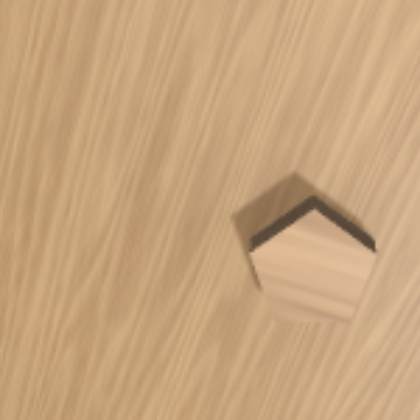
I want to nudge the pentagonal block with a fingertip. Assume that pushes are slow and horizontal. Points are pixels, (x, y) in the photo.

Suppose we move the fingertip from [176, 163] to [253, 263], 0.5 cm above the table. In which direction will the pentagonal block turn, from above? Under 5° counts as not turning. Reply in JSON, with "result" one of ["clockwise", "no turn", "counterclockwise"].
{"result": "counterclockwise"}
